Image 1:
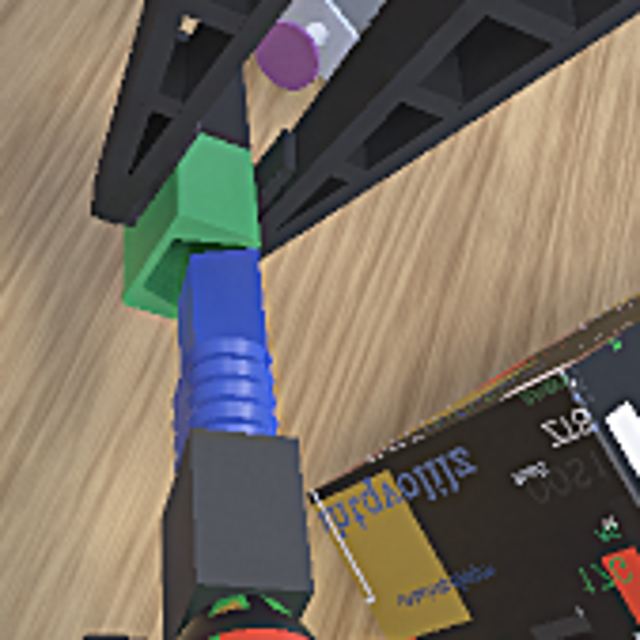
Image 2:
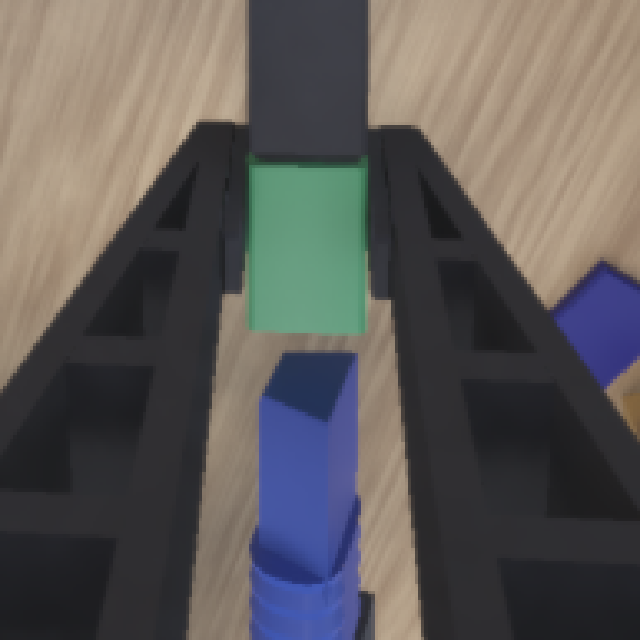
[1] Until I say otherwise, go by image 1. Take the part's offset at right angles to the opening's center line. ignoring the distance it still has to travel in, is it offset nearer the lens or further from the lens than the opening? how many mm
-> nearer the lens, 5.9 mm
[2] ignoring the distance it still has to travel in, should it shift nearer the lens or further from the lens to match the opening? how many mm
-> further from the lens, 5.9 mm
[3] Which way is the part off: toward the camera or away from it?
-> Toward the camera, 5.9 mm.
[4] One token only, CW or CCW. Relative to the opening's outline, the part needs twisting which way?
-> CW
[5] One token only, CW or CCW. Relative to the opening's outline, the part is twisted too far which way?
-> CCW
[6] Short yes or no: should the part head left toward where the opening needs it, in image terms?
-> Yes
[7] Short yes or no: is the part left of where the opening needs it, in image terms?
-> No
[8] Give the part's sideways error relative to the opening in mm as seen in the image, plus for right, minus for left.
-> +3.4 mm
